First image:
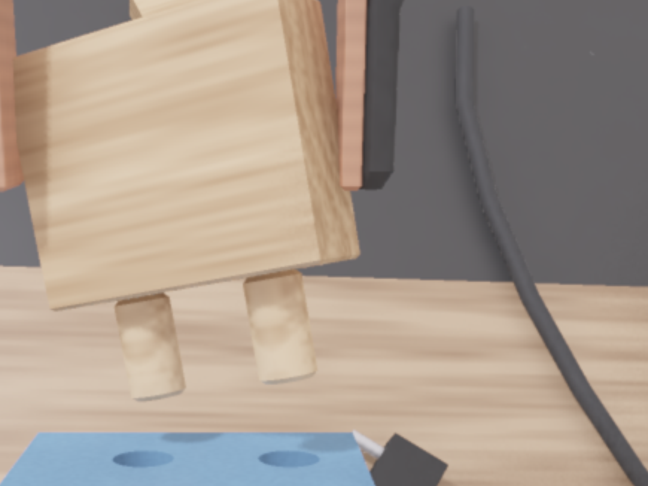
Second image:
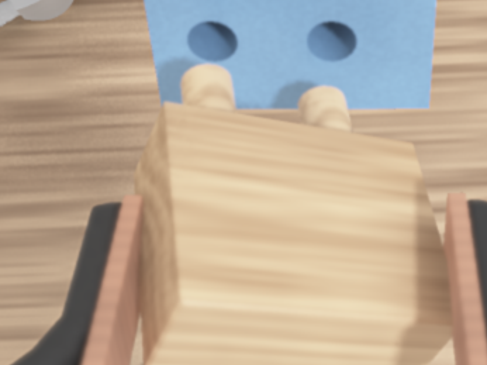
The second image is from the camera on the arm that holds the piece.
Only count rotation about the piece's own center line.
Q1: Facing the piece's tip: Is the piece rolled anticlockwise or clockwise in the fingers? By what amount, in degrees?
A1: 24° anticlockwise
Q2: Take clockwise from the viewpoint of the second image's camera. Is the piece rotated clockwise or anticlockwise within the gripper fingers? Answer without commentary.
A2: clockwise
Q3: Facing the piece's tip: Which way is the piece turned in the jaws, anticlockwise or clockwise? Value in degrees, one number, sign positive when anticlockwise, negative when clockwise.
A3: 24
